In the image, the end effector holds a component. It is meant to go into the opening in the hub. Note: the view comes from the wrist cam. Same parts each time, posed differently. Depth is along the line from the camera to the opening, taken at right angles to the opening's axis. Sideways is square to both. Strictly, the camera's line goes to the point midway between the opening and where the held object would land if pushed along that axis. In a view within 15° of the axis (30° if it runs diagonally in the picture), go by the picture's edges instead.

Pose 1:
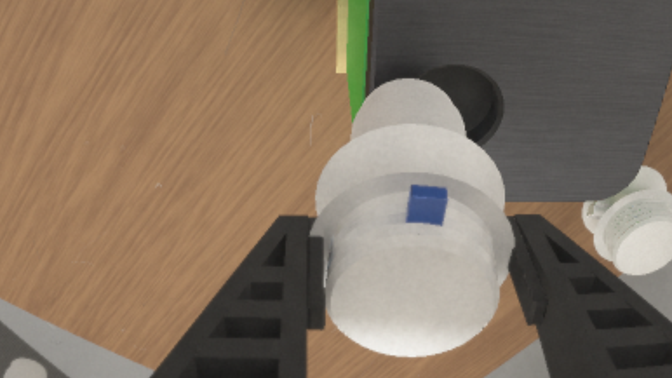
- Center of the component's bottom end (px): (407, 119)
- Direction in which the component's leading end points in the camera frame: [0.10, -0.61, 0.78]
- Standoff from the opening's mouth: 3.1 mm

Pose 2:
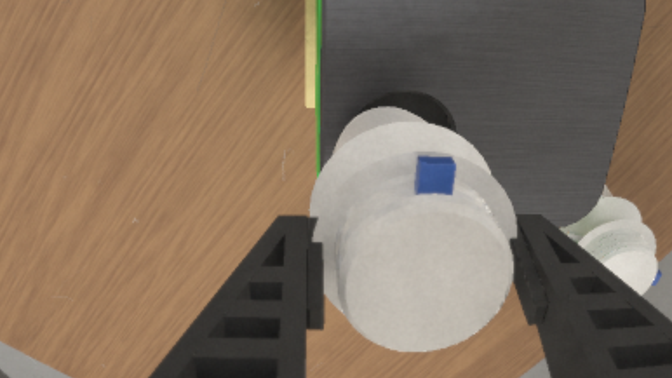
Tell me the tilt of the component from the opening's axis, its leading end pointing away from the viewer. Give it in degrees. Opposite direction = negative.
7.7
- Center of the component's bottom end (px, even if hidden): (384, 150)
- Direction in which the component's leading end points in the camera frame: [-0.03, -0.43, 0.90]
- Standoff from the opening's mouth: 2.5 mm

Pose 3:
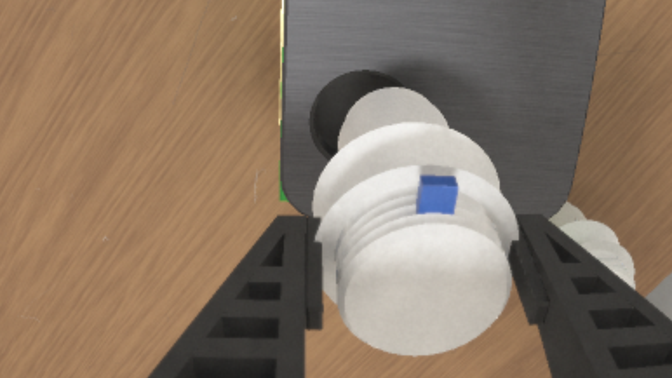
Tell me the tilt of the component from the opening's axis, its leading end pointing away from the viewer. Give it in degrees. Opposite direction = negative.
-7.1
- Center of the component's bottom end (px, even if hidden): (391, 129)
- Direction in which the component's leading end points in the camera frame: [0.00, -0.56, 0.83]
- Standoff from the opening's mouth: 3.7 mm

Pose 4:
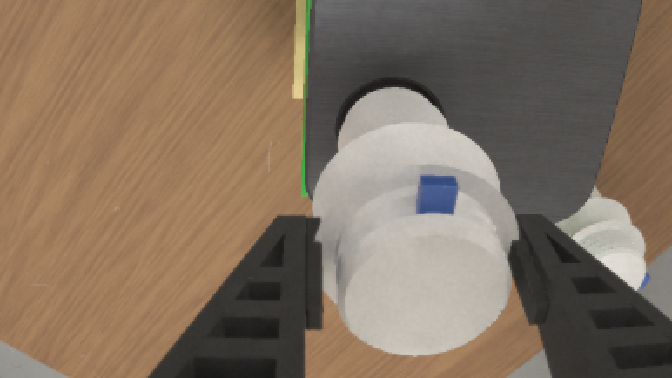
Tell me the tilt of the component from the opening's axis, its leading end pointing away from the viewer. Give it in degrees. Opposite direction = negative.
0.0
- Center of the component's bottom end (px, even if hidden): (391, 129)
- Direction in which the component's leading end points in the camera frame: [0.00, -0.56, 0.83]
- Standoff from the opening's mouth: 0.6 mm

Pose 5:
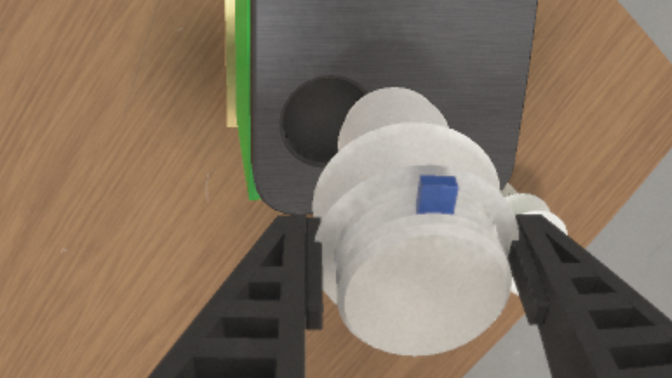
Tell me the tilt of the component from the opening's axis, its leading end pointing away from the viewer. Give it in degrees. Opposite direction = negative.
-1.2
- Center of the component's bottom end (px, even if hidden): (391, 129)
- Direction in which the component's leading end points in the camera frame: [0.00, -0.56, 0.83]
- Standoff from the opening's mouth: 19.1 mm

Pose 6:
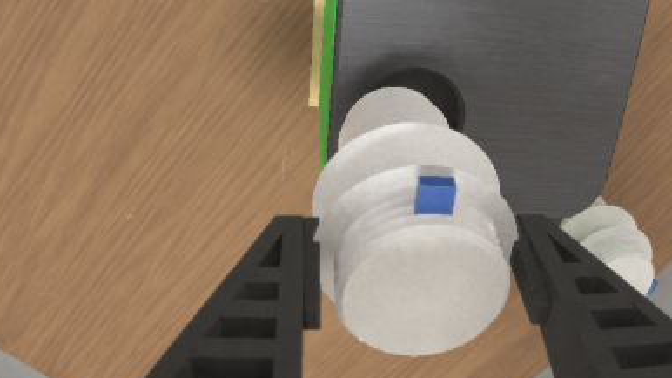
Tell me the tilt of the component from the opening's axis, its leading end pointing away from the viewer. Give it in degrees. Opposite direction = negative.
-3.6
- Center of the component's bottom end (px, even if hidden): (392, 128)
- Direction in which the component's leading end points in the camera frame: [0.01, -0.56, 0.83]
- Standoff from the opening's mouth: 5.9 mm

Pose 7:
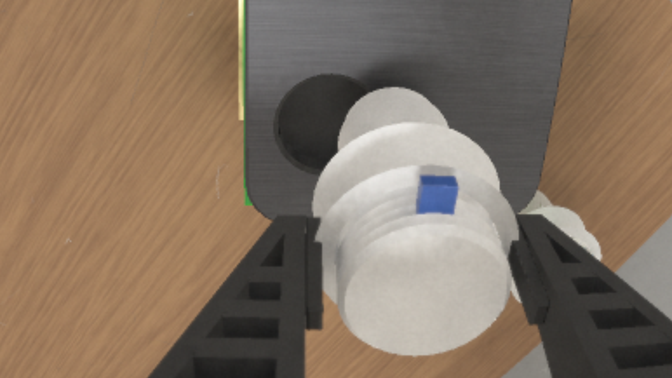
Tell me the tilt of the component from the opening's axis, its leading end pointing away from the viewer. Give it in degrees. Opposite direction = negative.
-3.5
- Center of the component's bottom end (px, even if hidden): (391, 129)
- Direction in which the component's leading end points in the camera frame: [0.00, -0.56, 0.83]
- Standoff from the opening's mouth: 2.3 mm

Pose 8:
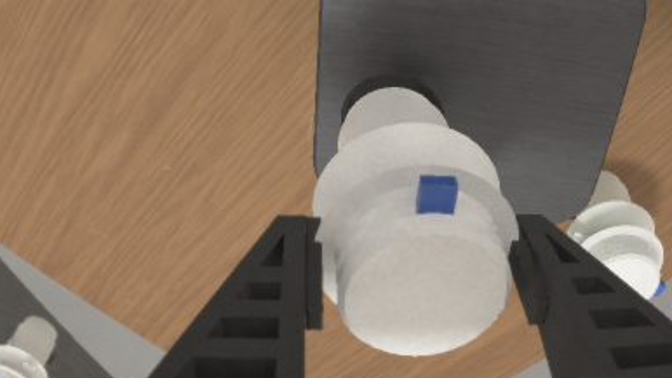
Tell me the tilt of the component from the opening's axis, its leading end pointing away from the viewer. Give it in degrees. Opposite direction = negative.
3.4
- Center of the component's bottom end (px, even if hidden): (391, 129)
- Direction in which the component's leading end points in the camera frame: [0.00, -0.56, 0.83]
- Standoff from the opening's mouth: 9.1 mm
